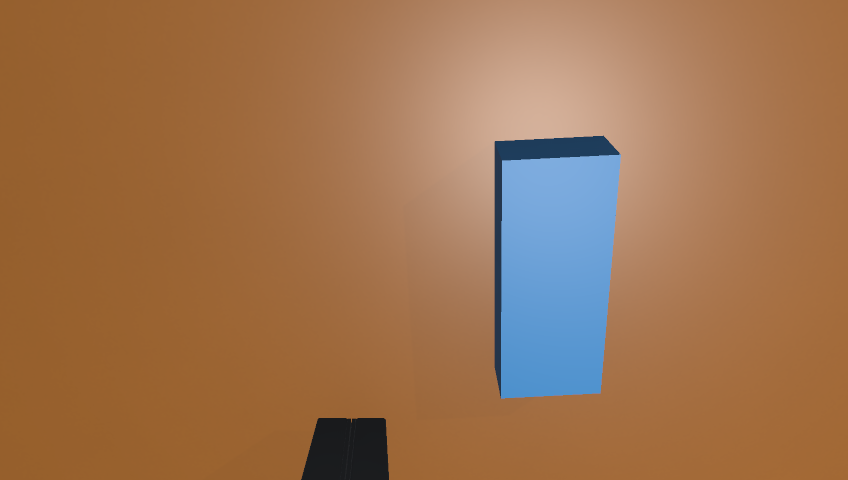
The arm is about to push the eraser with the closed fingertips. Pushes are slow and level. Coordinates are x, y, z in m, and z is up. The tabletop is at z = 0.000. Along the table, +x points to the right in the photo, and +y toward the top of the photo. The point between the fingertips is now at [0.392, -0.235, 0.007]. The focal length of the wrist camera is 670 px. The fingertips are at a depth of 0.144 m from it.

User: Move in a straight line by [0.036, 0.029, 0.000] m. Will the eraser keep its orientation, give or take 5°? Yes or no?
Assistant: No
